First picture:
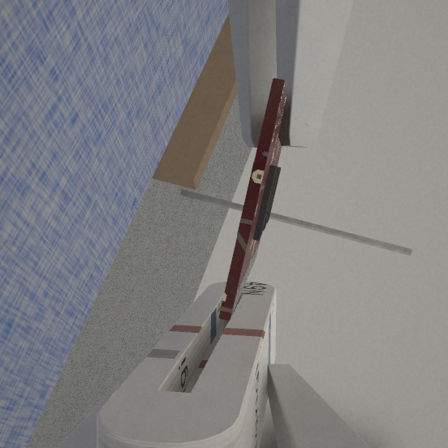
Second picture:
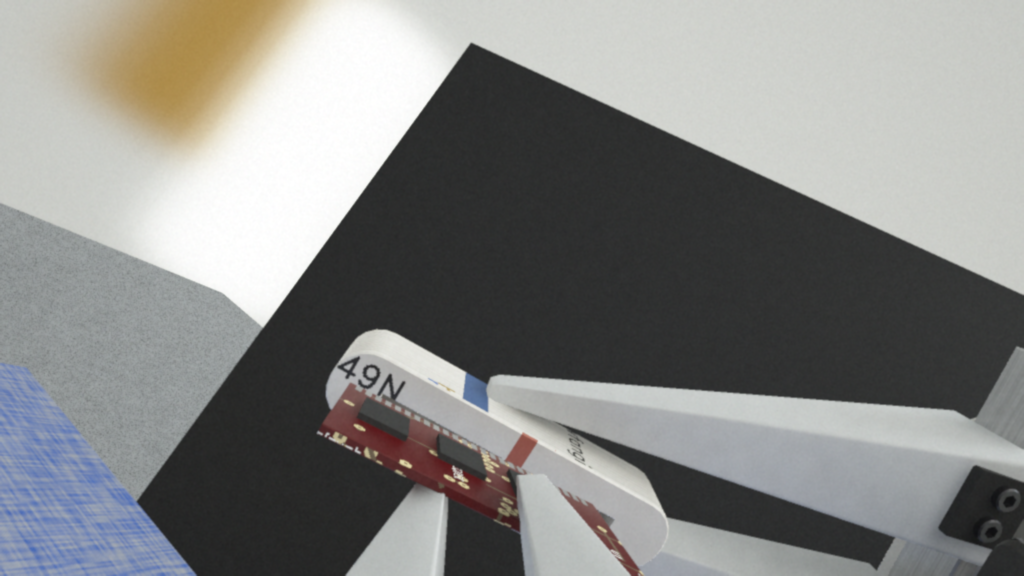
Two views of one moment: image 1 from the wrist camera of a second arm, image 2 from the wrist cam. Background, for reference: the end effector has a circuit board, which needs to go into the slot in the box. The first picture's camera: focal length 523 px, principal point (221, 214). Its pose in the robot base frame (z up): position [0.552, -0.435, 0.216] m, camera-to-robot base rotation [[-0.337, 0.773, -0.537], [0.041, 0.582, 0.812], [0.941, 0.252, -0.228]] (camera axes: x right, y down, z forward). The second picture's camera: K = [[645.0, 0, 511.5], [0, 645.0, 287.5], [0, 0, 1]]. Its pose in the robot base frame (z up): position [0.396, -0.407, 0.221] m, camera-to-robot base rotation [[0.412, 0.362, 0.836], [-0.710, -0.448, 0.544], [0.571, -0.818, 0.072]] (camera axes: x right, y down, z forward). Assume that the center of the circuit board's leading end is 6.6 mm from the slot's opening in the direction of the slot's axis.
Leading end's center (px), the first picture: (242, 280)
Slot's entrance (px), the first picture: (214, 326)
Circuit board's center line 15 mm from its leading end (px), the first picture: (260, 202)
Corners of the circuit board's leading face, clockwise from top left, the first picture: (249, 257), (255, 258), (230, 320), (219, 317)
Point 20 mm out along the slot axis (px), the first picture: (215, 211)
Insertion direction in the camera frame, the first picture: [-0.01, 1.00, 0.08]
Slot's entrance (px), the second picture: (497, 466)
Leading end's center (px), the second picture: (472, 448)
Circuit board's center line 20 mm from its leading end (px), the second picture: (481, 482)
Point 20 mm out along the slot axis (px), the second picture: (498, 521)
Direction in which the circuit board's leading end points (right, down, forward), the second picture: [-0.13, -0.03, 0.99]
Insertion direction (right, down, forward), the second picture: [-0.03, -0.21, 0.98]
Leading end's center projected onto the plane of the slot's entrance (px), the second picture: (473, 433)
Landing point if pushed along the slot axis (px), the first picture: (241, 315)
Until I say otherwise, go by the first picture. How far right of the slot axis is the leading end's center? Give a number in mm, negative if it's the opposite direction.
5.0
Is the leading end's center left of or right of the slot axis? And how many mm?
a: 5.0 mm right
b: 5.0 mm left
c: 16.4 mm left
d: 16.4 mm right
a
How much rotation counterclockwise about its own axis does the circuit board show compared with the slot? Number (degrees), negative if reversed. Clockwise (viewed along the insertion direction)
2
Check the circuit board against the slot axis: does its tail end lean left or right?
Right
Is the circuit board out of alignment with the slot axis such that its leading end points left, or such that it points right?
Left
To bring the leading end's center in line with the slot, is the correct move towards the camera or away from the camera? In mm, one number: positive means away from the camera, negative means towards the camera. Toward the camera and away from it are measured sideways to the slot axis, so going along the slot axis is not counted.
-7.1
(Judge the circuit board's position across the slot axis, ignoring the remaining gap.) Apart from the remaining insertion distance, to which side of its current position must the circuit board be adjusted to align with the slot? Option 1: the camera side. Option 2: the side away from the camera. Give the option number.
1
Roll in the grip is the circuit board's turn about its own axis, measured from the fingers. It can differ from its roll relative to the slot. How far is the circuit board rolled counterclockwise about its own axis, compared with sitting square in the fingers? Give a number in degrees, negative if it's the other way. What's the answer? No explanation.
-30
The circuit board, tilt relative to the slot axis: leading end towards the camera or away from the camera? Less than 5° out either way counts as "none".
none
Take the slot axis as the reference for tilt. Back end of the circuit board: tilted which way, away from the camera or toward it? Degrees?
Toward the camera, 2°
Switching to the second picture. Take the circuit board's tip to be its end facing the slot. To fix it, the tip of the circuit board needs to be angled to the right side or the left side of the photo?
It needs to be angled to the right side.
